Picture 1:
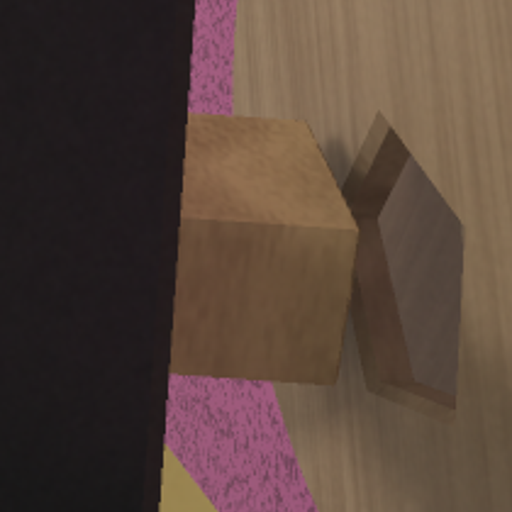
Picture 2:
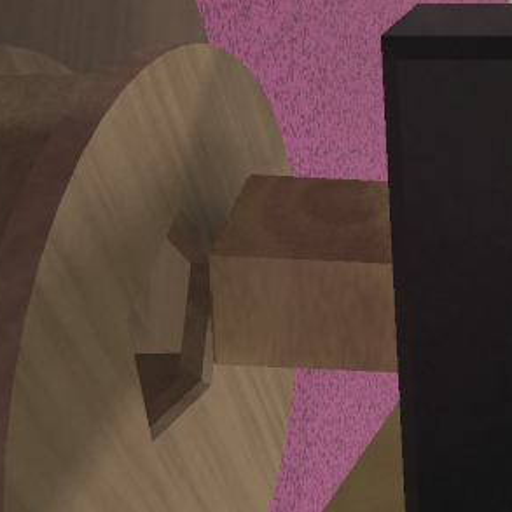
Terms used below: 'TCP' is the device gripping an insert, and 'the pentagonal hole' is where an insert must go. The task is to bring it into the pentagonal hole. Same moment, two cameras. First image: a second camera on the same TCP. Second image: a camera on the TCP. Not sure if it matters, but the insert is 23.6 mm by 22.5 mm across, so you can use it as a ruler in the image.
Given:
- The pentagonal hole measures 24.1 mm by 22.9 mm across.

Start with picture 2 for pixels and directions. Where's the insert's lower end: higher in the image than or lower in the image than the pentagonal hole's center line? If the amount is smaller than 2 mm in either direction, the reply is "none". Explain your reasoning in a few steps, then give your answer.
Tip at (239, 269), pentagonal hole at (182, 320)
Gap along the axis ≈ 4.3 mm
Pushed straight in, it lands at (206, 270)
Its miss has a component of 50.4 px up in the image
Scale that way ≈ 8.26 px/mm
Offset = 50.4 / 8.26 = 6.1 mm
=> Higher
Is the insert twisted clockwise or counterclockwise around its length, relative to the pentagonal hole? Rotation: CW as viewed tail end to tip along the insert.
Clockwise
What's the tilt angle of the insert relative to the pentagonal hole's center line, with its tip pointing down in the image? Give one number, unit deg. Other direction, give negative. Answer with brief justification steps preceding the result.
Tip at (239, 269)
10 mm back along its center line: (317, 273)
If it were straight, that would be at (316, 268)
The difference has a component of 4.7 px down in the image
At about 7.91 px/mm, that's 4.7 / 7.91 = 0.6 mm
Its tail end leans asin(0.6 / 10) = 3° that way, so its tip points up in the image
=> -3
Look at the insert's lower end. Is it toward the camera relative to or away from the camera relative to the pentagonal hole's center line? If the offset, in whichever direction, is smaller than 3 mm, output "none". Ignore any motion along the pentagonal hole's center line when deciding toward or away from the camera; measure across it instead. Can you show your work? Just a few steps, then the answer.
Picture 2: tip at (239, 269), pentagonal hole at (182, 320)
Picture 1: tip at (307, 254), pentagonal hole at (394, 270)
Let g be the gap along the axis, d the offset away from picture 2's camera, and s the offset downward in picture 2
s ≈ -6.1 mm
In picture 2 it looks 6.1 mm out along the axis: 0.92 g + 0.39 d + 0.01 s = 6.1
In picture 1 it looks -1.4 mm across the axis (down is positive): -0.84 d - 0.55 s = -1.4
Solving: g = 4.3 mm, d = 5.7 mm
=> Away
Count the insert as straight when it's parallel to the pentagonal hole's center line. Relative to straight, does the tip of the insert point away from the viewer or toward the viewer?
toward
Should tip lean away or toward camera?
away
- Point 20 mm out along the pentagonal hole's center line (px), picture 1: (164, 270)
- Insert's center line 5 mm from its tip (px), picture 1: (254, 251)
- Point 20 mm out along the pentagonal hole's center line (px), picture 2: (347, 318)
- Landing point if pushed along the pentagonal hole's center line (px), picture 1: (353, 254)
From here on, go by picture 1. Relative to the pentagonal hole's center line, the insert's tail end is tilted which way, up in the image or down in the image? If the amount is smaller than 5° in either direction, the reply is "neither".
neither
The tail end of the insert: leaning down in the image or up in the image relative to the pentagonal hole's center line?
Up
